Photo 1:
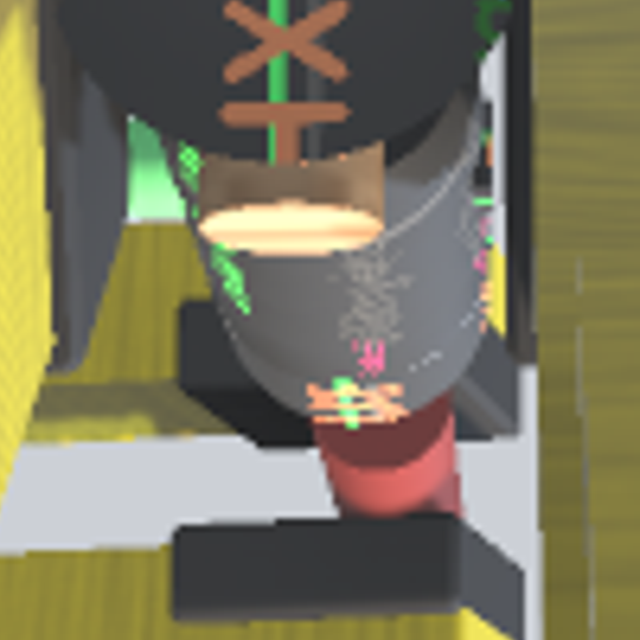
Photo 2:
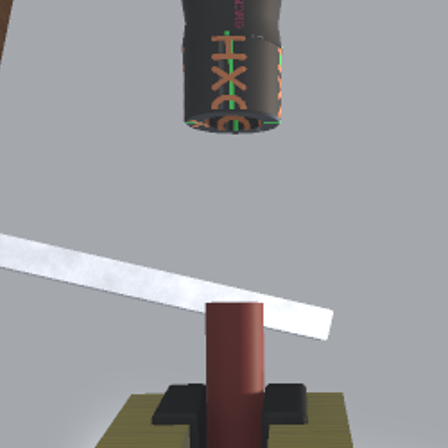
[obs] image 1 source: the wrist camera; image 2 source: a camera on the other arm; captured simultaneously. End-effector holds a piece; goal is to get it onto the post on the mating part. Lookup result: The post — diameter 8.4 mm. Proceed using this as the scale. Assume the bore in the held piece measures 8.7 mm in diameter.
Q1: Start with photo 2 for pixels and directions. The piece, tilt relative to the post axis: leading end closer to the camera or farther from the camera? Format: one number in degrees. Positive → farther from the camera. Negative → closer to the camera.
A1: 0
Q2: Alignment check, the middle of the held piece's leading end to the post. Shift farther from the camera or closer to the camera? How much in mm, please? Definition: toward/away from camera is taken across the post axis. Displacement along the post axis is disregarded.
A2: 0 mm
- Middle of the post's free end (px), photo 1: (379, 400)
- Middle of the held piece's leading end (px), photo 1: (357, 294)
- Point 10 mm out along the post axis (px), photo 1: (371, 361)
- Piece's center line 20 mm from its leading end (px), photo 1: (336, 188)
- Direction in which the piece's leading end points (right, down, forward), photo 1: [0.01, 0.34, 0.94]
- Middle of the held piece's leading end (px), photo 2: (232, 123)
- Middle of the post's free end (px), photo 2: (234, 303)
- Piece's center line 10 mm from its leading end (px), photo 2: (232, 51)
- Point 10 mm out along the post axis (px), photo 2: (233, 232)
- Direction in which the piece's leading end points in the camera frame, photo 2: [0.01, 1.00, 0.06]
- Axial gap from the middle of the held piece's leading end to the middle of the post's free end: 25 mm
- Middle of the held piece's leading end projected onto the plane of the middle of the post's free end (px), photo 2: (234, 303)
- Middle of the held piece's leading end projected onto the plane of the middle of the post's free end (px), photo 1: (378, 401)
